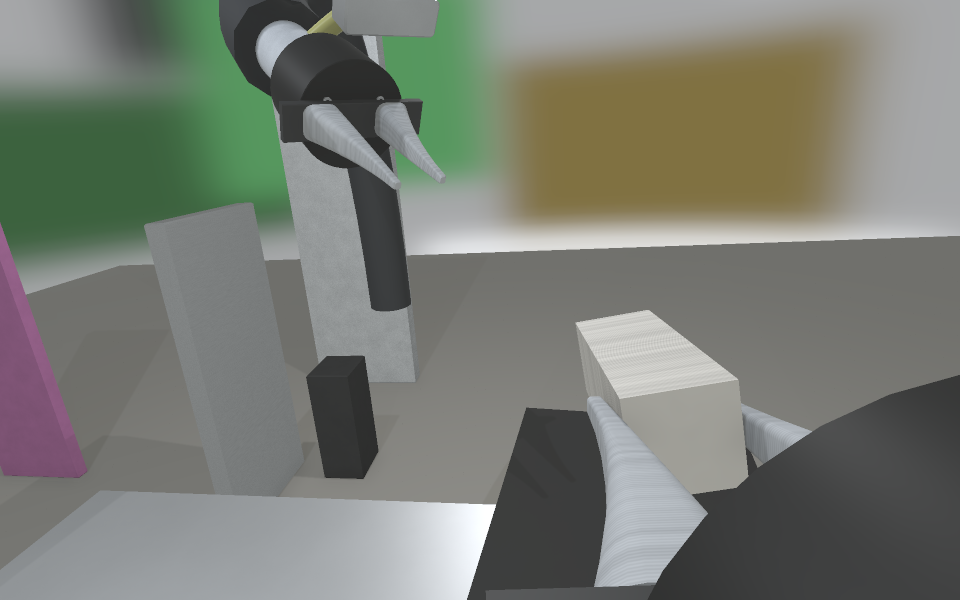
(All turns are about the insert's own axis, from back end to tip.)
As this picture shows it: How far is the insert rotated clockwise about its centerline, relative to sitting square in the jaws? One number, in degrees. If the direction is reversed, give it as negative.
-10

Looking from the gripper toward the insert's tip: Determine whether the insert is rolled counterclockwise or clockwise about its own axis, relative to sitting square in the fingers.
Counterclockwise

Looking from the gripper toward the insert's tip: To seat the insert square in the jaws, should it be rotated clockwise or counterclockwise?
Clockwise
